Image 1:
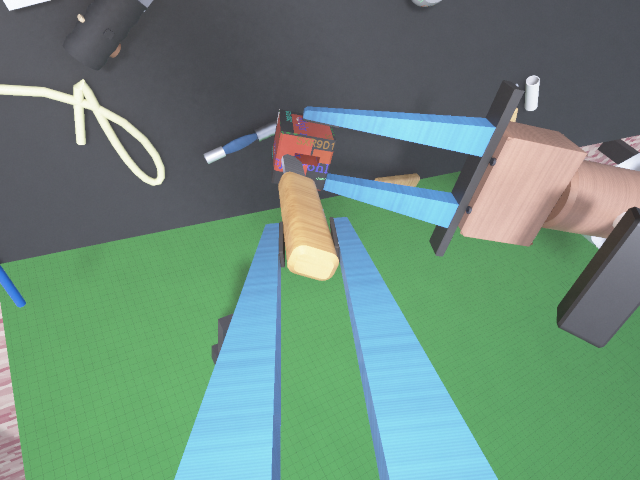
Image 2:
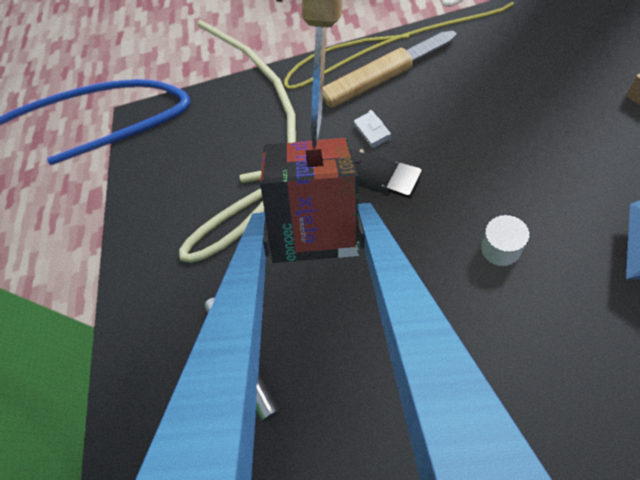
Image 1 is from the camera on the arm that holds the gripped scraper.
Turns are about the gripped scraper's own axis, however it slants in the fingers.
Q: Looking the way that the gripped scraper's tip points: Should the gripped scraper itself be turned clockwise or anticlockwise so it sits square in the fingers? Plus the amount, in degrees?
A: Anticlockwise, 27 degrees
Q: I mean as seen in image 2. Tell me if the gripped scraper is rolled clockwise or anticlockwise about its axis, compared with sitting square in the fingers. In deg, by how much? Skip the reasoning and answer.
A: Clockwise, 27 degrees
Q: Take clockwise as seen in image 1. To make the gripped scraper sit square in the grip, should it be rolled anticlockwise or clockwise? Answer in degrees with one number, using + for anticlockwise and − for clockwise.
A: 27
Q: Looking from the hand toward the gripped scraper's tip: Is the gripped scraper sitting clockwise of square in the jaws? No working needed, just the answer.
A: Yes
